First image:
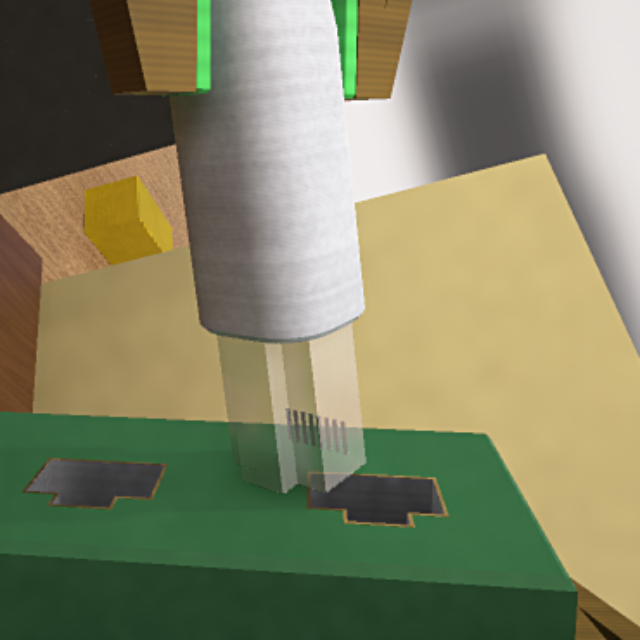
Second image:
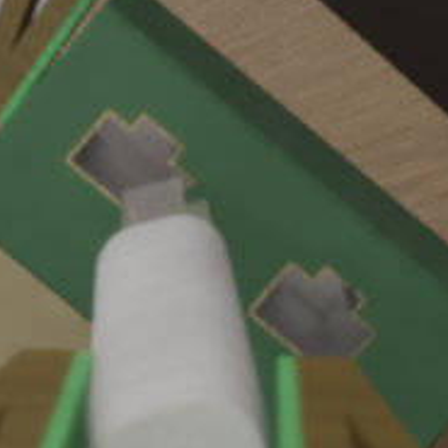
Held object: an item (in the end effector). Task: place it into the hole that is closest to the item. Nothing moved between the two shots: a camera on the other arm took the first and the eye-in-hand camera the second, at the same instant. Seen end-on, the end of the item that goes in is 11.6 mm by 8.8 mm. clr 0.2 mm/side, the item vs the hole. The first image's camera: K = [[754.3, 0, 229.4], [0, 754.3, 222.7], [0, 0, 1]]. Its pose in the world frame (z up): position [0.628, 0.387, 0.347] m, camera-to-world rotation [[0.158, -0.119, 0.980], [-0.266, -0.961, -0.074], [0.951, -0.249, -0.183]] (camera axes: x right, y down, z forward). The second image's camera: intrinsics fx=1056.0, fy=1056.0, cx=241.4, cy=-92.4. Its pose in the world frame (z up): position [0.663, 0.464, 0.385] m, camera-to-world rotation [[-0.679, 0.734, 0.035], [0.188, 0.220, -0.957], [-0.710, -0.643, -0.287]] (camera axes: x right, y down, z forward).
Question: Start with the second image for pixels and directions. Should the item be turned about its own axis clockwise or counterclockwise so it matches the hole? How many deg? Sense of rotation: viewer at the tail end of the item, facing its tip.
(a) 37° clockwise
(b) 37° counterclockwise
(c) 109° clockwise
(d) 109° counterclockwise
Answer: b

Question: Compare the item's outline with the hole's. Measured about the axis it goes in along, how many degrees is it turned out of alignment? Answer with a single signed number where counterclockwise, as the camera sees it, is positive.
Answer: -37 degrees

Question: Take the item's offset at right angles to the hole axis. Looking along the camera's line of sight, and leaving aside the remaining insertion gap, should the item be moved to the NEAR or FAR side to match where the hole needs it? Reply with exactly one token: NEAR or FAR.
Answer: NEAR

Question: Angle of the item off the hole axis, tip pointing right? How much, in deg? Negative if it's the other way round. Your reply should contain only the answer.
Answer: -7
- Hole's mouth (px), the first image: (373, 492)
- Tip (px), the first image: (298, 465)
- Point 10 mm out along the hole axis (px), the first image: (376, 391)
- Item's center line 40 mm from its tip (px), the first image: (250, 57)
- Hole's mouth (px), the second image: (129, 170)
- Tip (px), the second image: (163, 231)
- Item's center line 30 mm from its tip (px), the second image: (176, 368)
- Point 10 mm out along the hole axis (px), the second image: (118, 198)
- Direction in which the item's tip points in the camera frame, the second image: [-0.11, -0.08, 0.99]
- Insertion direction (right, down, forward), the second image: [0.01, -0.04, 1.00]
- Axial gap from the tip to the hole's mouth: 1.2 mm
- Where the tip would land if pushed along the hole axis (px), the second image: (164, 228)
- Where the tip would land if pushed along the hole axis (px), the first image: (298, 476)
